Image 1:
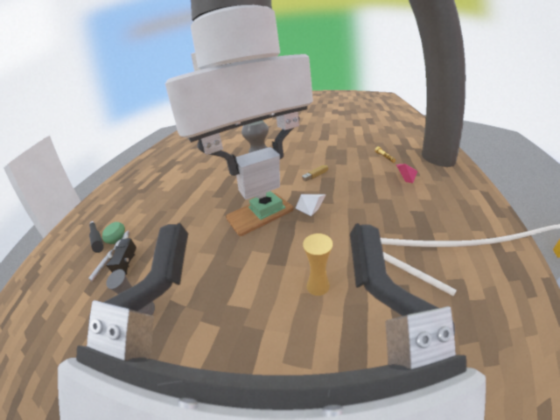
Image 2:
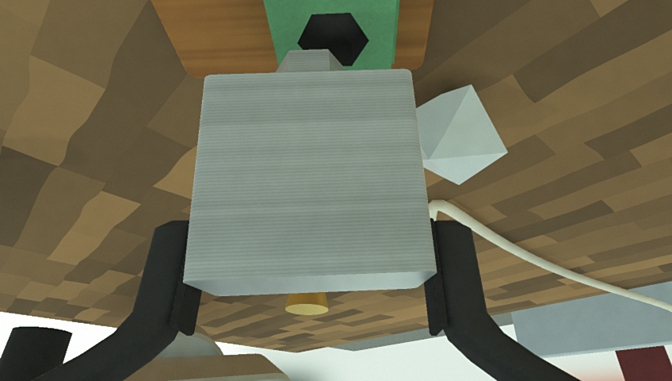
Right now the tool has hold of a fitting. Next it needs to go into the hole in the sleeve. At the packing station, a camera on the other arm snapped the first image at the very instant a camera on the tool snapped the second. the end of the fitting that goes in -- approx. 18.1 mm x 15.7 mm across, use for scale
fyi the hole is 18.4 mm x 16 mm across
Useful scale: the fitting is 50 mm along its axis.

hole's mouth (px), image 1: [265, 200]
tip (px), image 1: [259, 193]
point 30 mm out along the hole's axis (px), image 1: [261, 178]
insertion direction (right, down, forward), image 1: [0.12, 0.80, 0.60]
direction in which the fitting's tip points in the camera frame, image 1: [0.00, 0.72, 0.69]
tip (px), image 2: [310, 71]
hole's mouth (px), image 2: [333, 41]
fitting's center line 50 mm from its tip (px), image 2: [314, 283]
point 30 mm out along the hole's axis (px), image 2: [331, 133]
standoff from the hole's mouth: 1.12 cm
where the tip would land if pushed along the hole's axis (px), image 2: [312, 41]
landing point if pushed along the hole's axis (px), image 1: [261, 201]

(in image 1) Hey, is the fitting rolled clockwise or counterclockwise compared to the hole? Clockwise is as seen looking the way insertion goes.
clockwise

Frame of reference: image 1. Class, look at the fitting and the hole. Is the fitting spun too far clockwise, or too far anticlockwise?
clockwise

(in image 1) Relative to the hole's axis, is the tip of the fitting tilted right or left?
left

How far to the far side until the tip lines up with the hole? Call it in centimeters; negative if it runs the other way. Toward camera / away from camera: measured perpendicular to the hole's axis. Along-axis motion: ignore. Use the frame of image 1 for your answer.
0.15

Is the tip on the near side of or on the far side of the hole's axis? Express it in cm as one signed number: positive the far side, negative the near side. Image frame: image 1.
-0.15

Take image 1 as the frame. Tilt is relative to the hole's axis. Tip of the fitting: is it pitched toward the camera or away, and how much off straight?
Away, 8°

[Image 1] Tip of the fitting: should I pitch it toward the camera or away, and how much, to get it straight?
Toward, 8°

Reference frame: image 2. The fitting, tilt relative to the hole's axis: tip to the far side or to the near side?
near side

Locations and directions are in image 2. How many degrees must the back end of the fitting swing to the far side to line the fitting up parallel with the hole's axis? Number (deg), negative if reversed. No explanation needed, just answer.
-9
